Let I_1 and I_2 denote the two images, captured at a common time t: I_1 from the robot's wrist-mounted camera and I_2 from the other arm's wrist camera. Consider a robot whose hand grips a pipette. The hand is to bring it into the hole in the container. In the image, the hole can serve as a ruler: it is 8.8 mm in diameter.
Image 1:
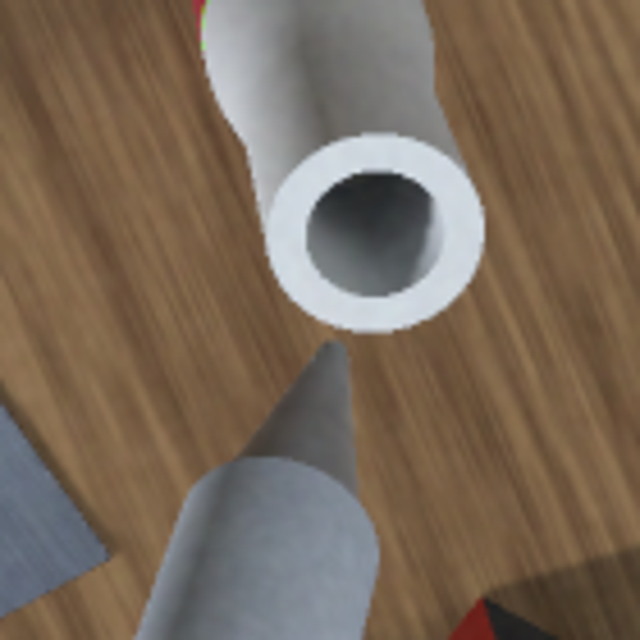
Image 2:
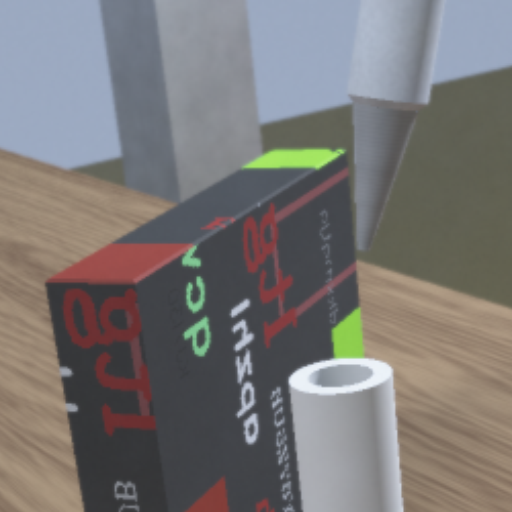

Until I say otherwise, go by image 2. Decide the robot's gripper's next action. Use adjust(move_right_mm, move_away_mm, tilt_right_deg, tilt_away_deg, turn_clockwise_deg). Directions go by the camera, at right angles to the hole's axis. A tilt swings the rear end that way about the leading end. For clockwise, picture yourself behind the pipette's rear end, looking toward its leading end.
adjust(-4.4, -0.6, -14, -7, 0)
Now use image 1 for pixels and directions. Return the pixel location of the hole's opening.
[375, 234]
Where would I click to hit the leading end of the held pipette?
[333, 351]
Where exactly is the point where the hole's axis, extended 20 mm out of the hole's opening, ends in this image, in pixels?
[420, 381]
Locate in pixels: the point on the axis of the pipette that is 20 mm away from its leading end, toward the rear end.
[274, 554]
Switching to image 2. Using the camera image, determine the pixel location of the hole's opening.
[340, 375]
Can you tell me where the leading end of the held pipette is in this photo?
[363, 249]
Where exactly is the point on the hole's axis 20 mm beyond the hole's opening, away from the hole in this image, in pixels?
[327, 228]
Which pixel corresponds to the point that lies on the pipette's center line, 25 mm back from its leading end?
[395, 47]
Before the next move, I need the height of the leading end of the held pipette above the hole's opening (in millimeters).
16.5 mm
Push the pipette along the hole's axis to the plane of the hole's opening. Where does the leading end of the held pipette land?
[373, 370]
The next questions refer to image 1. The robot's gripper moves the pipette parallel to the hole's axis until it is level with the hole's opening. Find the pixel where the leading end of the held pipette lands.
[304, 233]
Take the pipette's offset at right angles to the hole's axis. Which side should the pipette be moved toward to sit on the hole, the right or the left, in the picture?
right
